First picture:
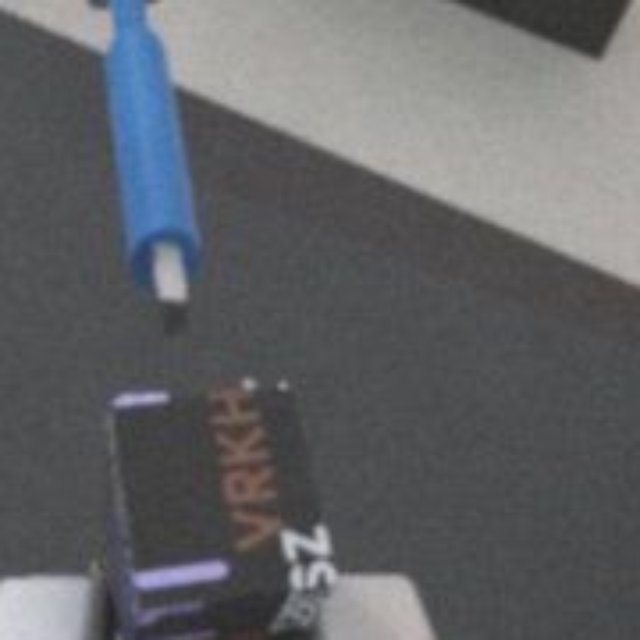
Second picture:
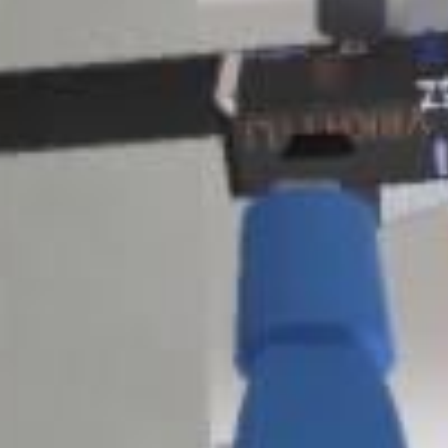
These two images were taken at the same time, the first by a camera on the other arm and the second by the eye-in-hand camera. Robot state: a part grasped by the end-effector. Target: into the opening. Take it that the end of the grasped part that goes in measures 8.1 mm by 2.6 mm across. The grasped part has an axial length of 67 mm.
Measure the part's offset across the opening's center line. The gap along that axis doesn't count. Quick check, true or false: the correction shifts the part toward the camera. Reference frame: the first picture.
True
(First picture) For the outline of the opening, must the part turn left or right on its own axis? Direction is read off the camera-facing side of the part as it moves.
Right
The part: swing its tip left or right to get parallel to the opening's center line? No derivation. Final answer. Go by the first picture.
Right
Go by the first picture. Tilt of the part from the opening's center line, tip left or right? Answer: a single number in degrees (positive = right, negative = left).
-2
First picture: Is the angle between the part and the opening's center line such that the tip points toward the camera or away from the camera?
Away
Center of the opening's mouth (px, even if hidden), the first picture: (171, 496)
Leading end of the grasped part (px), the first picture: (174, 316)
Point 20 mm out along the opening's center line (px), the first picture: (139, 305)
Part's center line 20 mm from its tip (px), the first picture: (150, 152)
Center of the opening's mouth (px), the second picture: (317, 146)
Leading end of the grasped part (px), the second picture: (306, 192)
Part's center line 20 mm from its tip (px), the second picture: (311, 287)
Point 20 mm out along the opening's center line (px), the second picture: (314, 227)
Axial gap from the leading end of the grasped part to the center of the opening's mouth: 18.6 mm
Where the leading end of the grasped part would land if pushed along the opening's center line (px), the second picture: (310, 119)
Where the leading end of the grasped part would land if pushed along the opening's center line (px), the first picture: (207, 493)
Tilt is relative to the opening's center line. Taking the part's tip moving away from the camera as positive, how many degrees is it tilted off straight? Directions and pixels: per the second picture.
2°
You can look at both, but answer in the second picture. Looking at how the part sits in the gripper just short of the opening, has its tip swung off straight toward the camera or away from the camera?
Its tip has swung 2° away from the camera.
